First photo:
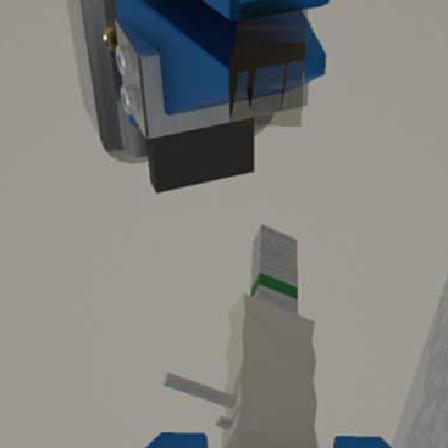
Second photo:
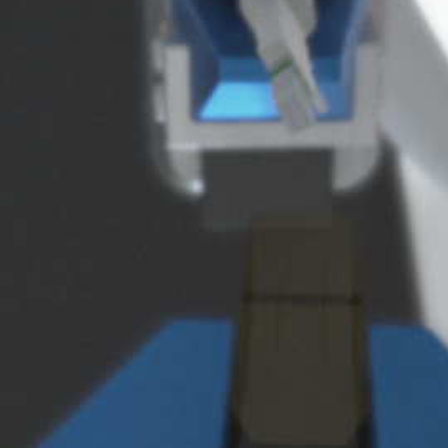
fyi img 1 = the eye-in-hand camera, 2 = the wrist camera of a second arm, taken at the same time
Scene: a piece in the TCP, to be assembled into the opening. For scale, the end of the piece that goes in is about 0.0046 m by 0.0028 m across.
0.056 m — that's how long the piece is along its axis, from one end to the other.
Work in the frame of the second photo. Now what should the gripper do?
Swing the piece's rear end 4.3° right and 2.7° farther from the camera, pivoting on its leading end. Turn it 29.1° counterclockwise, as seen from its rear end. Shift the piece 1 mm right and 3 mm farther from the camera. Then push it straight in.
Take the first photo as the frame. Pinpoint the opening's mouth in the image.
(265, 99)
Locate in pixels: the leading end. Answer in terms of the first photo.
(273, 239)
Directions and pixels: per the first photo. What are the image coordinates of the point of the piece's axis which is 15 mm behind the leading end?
(271, 340)
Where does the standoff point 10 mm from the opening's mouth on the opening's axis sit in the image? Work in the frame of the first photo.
(260, 138)
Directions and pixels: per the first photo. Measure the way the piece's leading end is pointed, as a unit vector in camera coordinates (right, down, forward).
[0.04, -0.75, 0.66]
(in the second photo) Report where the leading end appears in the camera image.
(293, 114)
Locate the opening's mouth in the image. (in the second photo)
(302, 271)
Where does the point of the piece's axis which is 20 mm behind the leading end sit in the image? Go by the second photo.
(284, 50)
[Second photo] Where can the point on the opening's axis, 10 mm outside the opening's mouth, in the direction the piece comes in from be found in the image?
(303, 218)
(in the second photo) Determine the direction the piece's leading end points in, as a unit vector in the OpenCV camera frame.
[0.03, 0.42, -0.91]
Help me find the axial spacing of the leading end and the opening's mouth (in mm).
29
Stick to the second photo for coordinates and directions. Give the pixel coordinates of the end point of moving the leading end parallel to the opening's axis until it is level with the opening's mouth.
(287, 239)
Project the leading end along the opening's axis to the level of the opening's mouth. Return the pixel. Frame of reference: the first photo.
(285, 108)
